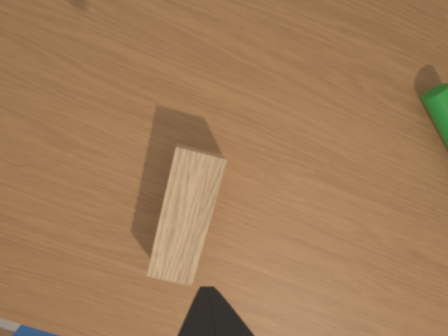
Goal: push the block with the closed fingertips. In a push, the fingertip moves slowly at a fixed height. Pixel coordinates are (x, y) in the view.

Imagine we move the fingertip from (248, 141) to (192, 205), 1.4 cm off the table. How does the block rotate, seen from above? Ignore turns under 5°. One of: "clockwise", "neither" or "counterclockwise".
counterclockwise
